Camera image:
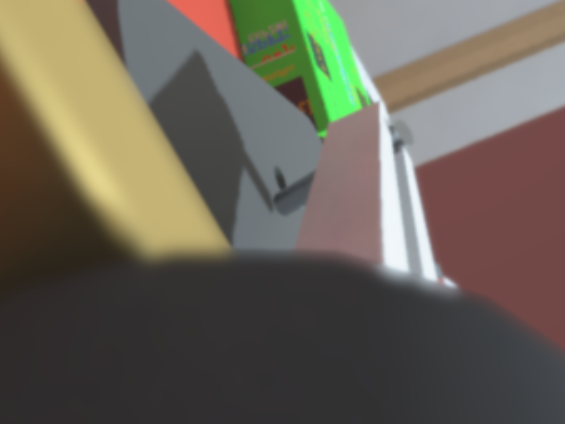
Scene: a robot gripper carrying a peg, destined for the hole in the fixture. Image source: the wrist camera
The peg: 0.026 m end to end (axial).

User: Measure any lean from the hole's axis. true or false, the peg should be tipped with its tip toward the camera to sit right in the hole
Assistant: true
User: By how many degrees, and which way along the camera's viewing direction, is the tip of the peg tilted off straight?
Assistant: 23° away from the camera
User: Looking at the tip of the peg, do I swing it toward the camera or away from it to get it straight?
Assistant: Toward
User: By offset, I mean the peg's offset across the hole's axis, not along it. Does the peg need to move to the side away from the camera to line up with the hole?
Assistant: Yes
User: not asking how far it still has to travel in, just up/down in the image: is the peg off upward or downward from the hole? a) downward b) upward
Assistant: a
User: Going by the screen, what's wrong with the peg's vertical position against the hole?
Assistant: It's low
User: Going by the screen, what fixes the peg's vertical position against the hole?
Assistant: Bring it higher
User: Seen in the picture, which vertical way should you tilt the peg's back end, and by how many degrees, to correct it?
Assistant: Down, 7°
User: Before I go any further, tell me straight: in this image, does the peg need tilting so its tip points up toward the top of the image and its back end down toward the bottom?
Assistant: Yes
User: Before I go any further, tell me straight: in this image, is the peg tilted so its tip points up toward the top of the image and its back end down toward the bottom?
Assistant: No
